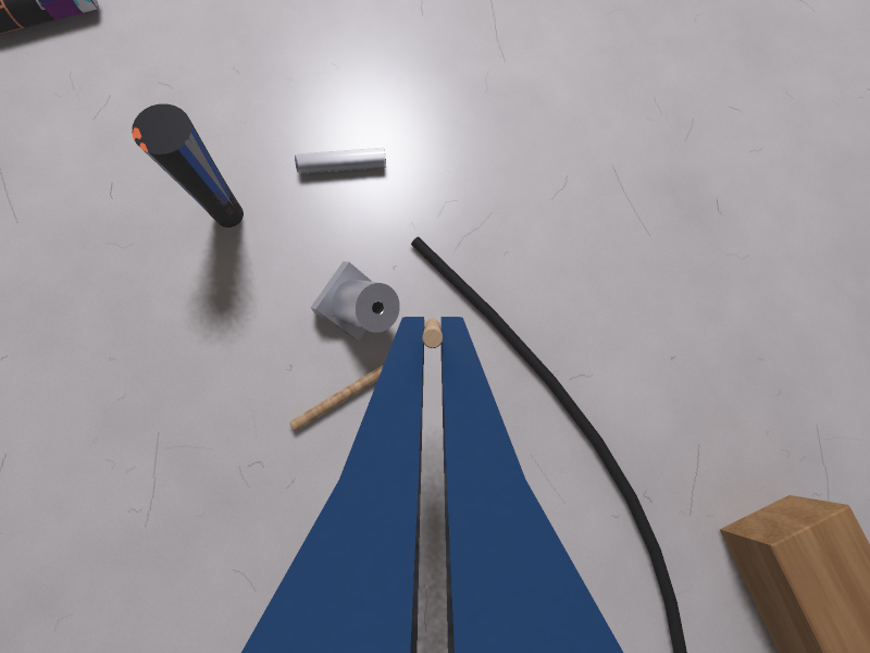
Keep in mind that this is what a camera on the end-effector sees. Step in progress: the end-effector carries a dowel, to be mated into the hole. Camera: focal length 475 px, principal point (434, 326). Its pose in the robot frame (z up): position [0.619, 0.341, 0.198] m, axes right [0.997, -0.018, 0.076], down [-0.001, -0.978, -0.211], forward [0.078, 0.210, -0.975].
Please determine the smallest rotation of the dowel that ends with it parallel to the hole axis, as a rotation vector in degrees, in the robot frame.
[5, 33, 10]
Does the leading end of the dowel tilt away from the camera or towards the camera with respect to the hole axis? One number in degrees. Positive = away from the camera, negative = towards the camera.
34.7
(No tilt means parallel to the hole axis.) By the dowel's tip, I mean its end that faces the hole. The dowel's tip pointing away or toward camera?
away
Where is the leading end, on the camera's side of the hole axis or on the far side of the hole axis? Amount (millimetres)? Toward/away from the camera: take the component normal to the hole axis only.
0 mm
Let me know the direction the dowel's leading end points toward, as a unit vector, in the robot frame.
[0.07, 0.28, -0.96]
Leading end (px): (432, 325)
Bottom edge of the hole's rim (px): (376, 314)
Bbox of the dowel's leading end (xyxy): [425, 318, 439, 332]
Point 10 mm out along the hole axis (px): (391, 311)
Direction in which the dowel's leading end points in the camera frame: [0.00, -0.07, 1.00]
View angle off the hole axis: 28.8 deg
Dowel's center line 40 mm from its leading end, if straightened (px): (523, 348)
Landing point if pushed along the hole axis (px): (378, 311)
